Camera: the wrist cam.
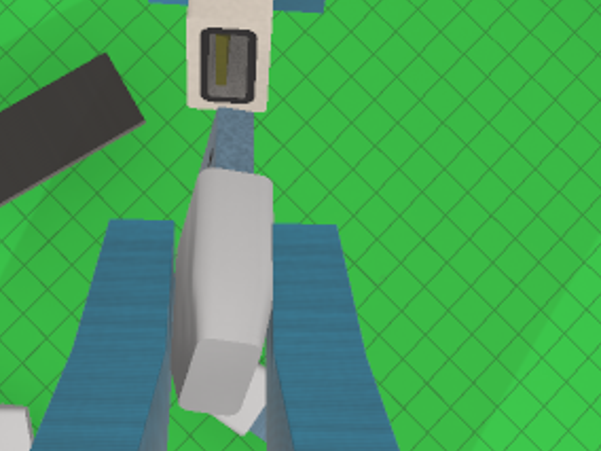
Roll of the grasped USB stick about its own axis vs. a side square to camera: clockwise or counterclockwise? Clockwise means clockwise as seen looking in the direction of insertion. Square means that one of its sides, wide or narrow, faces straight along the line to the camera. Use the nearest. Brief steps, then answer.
Across its tip, its midline runs from [207, 140] to [243, 145]
Square to the camera, that would run from [207, 142] to [244, 143]
So it's rolled about 11° clockwise
Answer: clockwise
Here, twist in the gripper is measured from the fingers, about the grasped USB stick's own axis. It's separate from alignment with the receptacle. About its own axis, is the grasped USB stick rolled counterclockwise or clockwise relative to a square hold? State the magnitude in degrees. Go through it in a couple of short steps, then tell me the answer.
Across its tip, its midline runs from [207, 140] to [243, 145]
Square in the fingers, that would run from [207, 142] to [244, 143]
So it's rolled about 11° clockwise
Answer: clockwise, 11°
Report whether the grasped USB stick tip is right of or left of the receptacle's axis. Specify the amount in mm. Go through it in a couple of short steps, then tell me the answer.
Tip at [225, 143], receptacle at [227, 66]
Gap along the axis ≈ 8.6 mm
Pushed straight in, it lands at [230, 87]
Its miss has a component of 4.4 px right
Scale that way ≈ 7.95 px/mm
Offset = 4.4 / 7.95 = 0.6 mm
Answer: right, 0.6 mm
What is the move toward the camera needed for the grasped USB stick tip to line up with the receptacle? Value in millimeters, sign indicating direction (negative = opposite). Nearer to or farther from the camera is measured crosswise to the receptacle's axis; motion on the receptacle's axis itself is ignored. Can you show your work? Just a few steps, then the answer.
Tip at [225, 143], receptacle at [227, 66]
Gap along the axis ≈ 8.6 mm
Pushed straight in, it lands at [230, 87]
Its miss has a component of 20.7 px away from the camera
Scale that way ≈ 5.0 px/mm
Offset = 20.7 / 5.0 = 4.1 mm
Answer: +4.1
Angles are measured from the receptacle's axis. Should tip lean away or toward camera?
toward
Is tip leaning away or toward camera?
away
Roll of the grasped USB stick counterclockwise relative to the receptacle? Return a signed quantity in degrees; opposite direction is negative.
-11
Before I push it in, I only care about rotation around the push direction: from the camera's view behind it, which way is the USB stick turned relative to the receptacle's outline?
Clockwise
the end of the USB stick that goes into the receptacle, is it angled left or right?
left
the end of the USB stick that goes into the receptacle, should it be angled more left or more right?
right
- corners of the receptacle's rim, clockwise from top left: [209, 33], [248, 35], [245, 98], [208, 96]
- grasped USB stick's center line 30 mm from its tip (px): [219, 347]
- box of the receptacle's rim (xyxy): [208, 33, 248, 98]
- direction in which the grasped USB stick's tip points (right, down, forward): [0.01, -0.62, 0.79]
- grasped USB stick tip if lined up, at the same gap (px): [223, 122]
